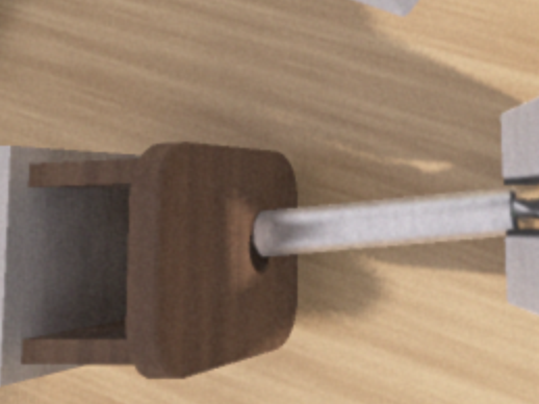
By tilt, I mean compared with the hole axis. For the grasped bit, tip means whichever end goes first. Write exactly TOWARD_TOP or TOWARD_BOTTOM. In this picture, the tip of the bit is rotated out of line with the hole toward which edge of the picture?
TOWARD_BOTTOM
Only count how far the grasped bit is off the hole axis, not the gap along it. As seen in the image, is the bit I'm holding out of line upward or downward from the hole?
upward
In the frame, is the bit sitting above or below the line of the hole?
Above
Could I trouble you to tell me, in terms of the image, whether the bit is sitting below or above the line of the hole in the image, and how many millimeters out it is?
Above, 2 mm
